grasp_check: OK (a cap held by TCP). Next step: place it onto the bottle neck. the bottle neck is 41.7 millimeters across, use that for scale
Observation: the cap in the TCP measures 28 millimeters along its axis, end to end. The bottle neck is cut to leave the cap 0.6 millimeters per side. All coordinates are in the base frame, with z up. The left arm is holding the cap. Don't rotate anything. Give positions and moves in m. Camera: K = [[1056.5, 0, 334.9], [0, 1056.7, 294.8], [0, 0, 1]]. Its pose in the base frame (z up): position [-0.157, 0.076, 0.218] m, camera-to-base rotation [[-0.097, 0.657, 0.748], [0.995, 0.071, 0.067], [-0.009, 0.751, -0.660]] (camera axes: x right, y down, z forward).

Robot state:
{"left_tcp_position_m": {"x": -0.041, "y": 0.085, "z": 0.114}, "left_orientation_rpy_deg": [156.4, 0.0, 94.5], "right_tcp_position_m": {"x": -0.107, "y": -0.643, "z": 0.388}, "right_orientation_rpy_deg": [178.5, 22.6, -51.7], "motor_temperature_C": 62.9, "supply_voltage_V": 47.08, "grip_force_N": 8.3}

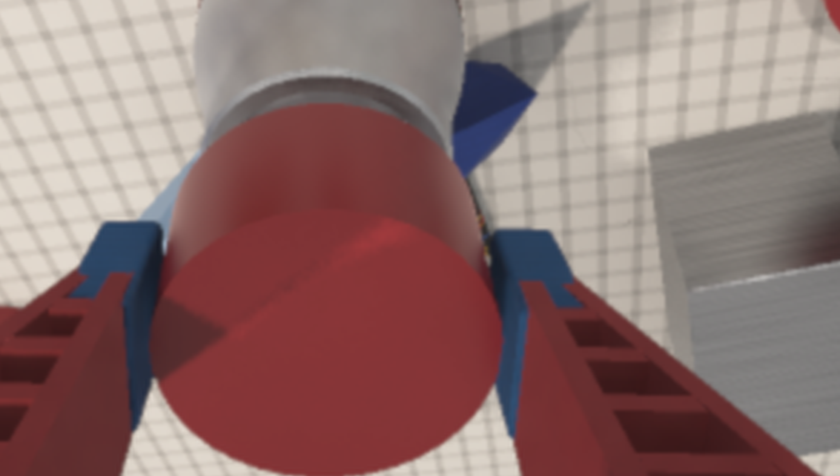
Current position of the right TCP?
{"x": -0.107, "y": -0.643, "z": 0.388}

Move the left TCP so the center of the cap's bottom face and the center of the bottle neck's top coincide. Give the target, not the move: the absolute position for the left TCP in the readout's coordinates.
{"x": -0.041, "y": 0.085, "z": 0.099}
